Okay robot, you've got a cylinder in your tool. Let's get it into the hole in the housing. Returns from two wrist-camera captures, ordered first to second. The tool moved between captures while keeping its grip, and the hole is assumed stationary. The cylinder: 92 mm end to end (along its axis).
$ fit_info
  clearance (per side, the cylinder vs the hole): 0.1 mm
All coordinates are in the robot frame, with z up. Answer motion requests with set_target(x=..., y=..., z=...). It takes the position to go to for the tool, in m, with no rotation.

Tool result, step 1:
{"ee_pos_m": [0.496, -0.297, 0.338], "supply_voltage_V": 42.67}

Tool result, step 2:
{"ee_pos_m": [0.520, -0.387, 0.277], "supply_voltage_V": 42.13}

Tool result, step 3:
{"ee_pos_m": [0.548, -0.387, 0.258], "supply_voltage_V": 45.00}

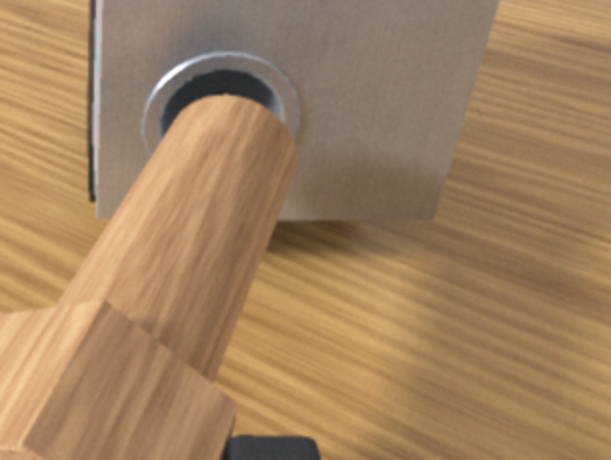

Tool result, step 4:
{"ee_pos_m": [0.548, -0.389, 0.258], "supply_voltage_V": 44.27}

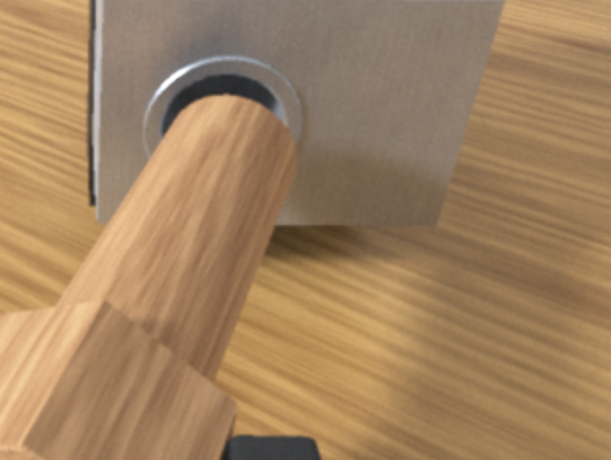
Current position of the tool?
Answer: [0.548, -0.389, 0.258]
